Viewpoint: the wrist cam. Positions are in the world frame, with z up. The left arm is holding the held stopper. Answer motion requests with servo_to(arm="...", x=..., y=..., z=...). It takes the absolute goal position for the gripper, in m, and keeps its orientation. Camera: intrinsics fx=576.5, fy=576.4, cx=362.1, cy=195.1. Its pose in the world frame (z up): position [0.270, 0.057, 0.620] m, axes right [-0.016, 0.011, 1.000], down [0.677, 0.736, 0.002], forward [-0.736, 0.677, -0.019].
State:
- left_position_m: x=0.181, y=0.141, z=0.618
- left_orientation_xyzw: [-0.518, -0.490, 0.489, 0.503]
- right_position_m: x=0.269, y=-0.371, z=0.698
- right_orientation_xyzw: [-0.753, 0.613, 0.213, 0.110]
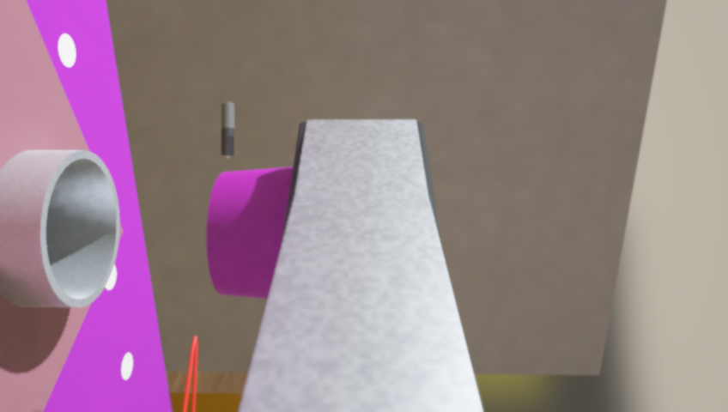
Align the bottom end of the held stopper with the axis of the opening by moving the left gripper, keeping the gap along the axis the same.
servo_to(arm="left", x=0.181, y=0.140, z=0.618)
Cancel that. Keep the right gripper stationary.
servo_to(arm="right", x=0.269, y=-0.371, z=0.698)
